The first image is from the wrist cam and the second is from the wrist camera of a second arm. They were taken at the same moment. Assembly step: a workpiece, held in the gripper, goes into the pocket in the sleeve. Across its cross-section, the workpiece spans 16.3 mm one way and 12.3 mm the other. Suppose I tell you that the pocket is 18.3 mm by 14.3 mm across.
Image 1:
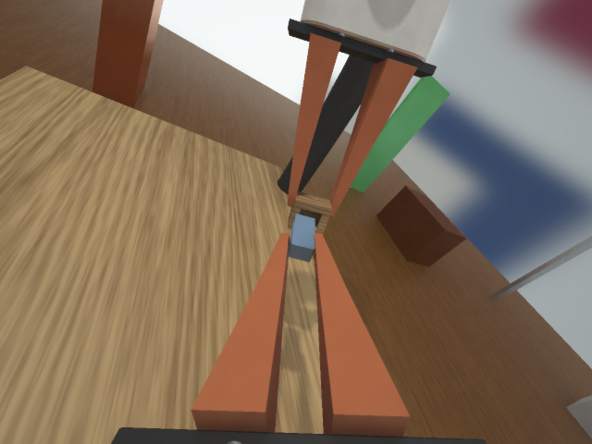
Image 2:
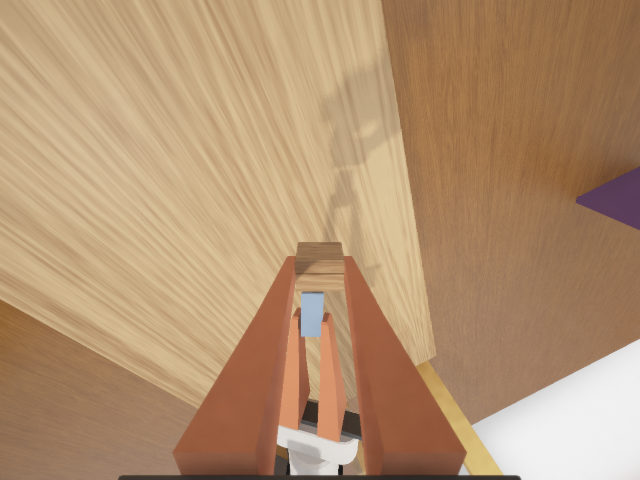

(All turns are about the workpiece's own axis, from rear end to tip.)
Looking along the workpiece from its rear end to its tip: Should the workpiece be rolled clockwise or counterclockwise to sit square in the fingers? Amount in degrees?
15 degrees counterclockwise
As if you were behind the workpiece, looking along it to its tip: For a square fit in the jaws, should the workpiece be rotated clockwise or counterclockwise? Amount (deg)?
15 degrees counterclockwise
